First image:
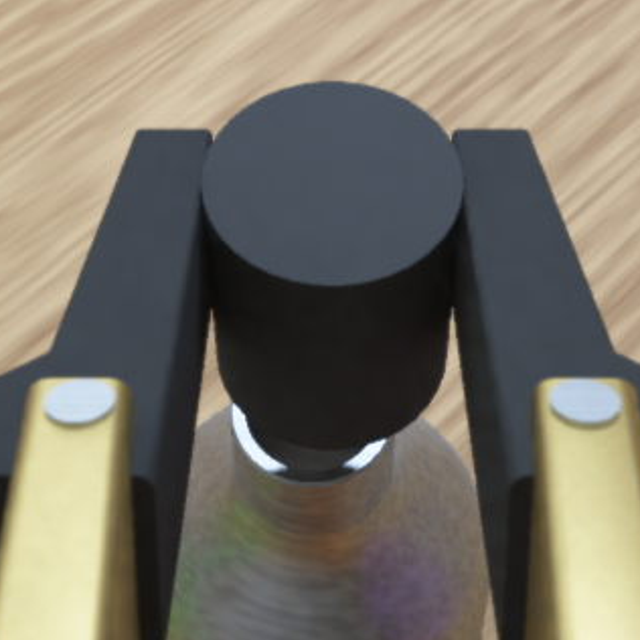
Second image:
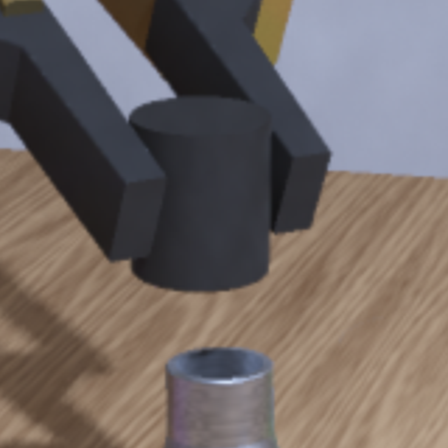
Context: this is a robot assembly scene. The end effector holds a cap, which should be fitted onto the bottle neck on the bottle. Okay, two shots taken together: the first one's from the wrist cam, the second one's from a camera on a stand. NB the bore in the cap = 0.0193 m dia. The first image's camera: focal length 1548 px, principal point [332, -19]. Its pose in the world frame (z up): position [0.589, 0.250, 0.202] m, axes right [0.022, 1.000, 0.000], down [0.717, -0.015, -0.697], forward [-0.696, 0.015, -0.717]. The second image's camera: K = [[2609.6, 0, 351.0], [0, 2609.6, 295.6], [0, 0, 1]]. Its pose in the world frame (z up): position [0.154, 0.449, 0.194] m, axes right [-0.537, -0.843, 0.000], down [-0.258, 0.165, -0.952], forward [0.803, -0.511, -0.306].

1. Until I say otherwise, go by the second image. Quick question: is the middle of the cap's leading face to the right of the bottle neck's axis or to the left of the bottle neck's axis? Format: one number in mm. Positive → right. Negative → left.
-3
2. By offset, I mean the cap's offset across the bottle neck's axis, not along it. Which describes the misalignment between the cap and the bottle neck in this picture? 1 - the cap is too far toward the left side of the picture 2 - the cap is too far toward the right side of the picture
1
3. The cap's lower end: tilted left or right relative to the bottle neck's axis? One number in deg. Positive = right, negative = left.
-1
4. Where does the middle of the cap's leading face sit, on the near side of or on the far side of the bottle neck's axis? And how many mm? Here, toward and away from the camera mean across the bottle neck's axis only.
1 mm to the far side
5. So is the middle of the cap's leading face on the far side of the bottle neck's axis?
yes
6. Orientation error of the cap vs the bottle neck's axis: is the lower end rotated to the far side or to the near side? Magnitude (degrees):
2° to the far side
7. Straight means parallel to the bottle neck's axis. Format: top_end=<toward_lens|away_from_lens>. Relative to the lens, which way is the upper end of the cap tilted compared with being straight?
top_end=toward_lens
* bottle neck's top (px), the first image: [312, 407]
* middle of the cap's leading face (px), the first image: [331, 347]
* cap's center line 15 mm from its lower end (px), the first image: [332, 254]
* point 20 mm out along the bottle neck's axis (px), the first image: [310, 303]
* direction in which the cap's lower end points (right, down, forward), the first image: [0.00, 0.73, 0.69]
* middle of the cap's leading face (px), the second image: [200, 269]
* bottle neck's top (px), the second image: [219, 363]
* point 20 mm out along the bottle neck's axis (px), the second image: [217, 246]
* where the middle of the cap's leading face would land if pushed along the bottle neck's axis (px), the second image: [201, 361]
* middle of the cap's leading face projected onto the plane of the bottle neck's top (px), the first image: [331, 427]
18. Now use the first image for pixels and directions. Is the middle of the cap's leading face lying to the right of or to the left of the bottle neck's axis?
right
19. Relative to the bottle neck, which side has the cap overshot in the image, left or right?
Right
